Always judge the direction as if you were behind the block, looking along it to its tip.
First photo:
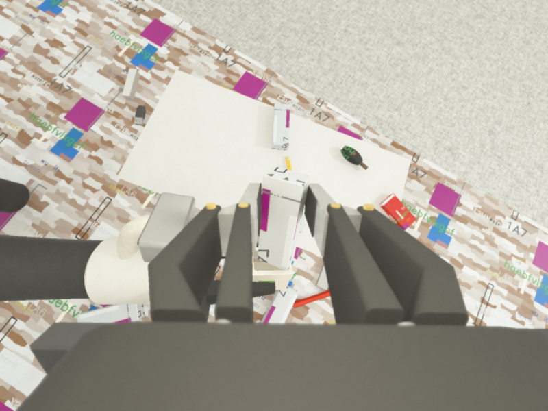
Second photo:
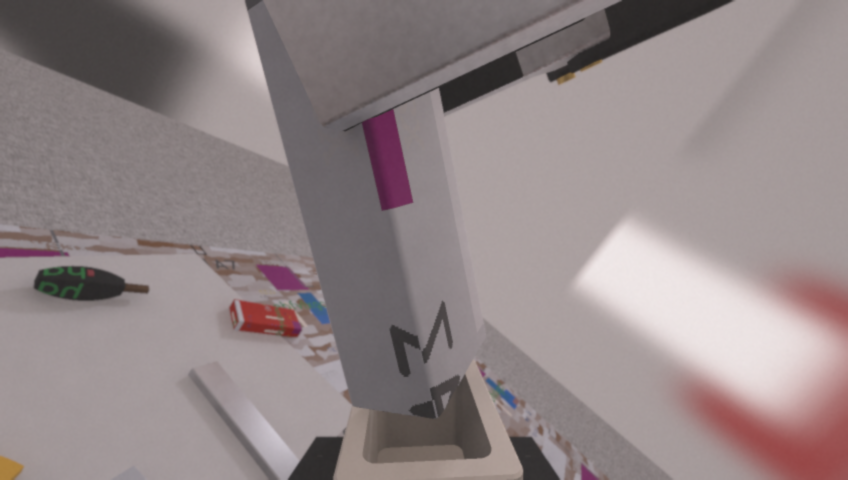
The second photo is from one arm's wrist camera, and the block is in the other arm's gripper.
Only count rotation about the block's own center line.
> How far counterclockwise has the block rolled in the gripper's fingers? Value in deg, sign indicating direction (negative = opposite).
-23
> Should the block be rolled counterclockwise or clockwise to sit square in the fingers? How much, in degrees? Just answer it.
counterclockwise, 23°
